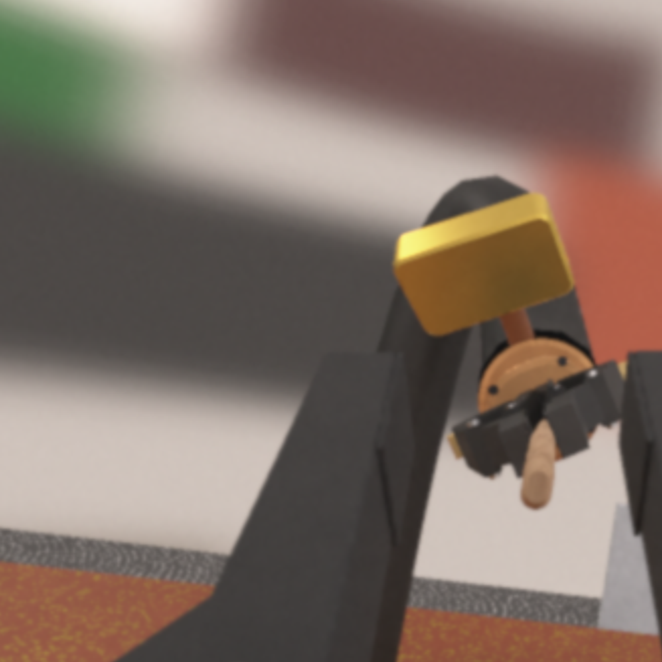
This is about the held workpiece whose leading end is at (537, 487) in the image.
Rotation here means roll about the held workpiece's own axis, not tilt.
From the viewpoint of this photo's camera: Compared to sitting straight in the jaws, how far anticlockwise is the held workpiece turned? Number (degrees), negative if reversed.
-32

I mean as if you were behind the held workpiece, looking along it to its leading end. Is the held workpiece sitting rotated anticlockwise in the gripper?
yes

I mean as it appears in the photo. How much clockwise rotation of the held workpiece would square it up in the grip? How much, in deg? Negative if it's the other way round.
-32
